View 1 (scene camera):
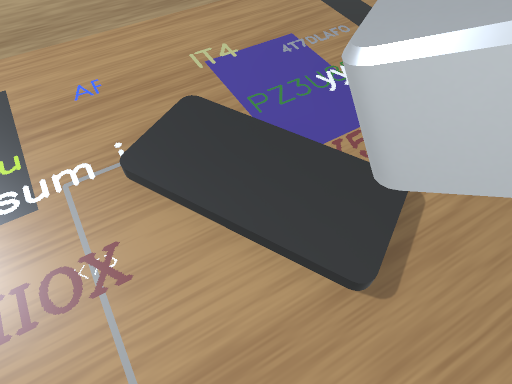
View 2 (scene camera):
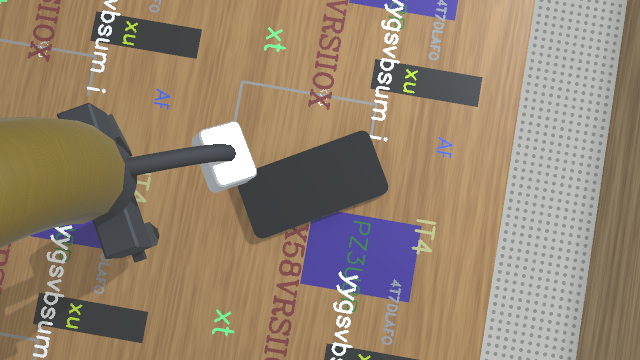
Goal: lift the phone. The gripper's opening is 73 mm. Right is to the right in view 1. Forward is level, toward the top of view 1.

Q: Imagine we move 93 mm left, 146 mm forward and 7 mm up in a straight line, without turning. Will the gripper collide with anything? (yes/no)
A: no
